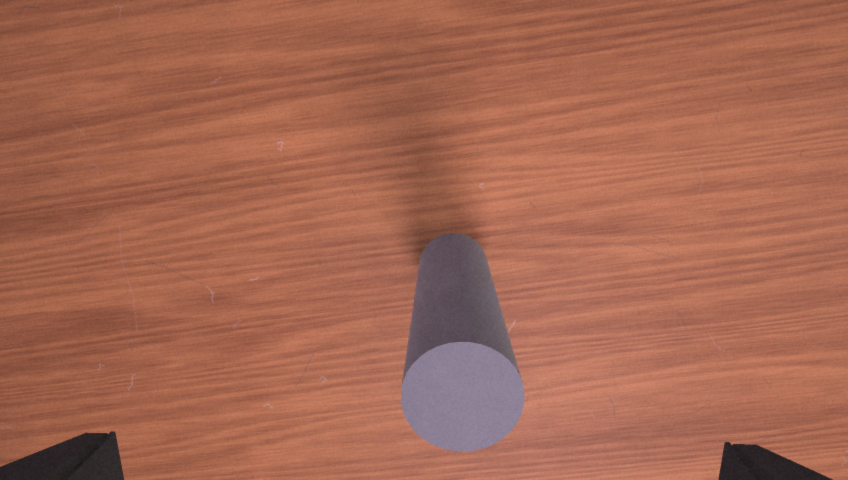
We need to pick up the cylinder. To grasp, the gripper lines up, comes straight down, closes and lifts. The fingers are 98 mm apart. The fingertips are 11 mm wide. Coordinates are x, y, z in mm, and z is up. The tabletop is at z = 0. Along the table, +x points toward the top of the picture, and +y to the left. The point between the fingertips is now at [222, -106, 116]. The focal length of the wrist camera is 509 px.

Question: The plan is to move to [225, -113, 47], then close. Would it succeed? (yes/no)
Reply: yes

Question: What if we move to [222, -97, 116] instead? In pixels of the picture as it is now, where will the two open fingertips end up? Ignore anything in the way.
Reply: [64, 457] and [658, 469]
